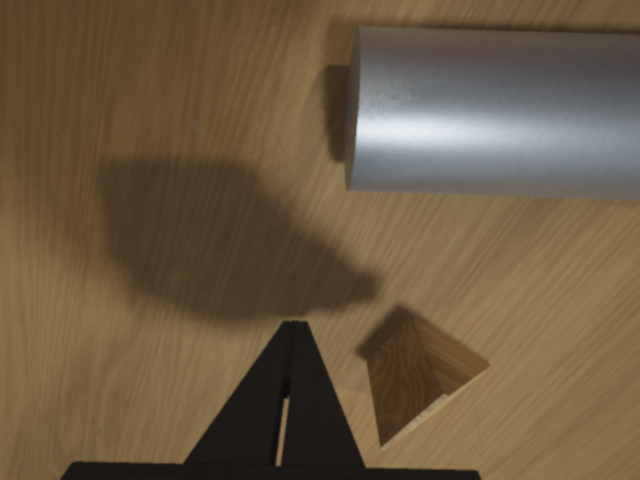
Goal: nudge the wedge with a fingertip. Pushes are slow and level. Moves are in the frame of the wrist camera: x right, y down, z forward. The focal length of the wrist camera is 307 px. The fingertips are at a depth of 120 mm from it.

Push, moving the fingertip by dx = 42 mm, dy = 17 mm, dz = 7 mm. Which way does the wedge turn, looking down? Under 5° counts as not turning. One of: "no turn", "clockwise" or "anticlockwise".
no turn

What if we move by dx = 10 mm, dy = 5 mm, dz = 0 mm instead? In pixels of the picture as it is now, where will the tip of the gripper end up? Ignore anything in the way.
[321, 341]

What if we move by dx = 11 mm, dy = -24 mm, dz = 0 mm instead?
[324, 267]

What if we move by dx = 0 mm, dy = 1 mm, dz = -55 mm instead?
[275, 410]

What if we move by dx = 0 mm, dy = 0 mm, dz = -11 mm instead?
[293, 338]
